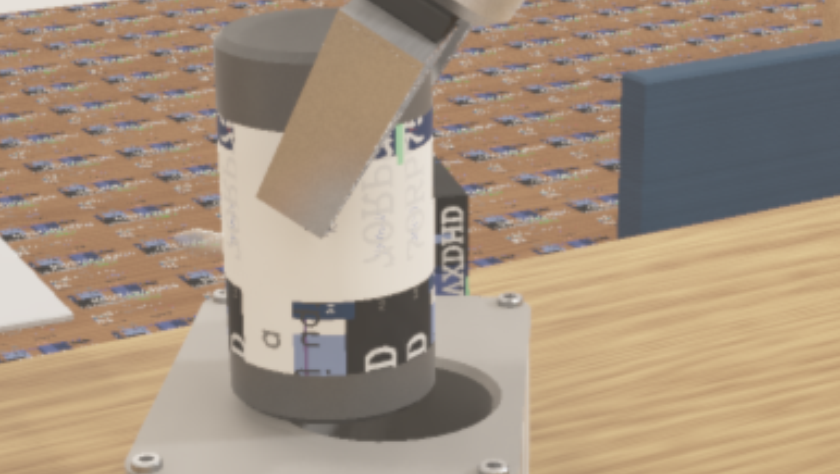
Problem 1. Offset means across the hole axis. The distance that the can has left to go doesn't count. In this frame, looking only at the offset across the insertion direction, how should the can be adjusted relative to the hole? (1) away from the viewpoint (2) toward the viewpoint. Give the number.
2

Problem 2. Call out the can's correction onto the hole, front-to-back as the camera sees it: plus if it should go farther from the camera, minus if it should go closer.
-2.5 mm

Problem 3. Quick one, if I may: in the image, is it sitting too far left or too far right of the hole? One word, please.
left
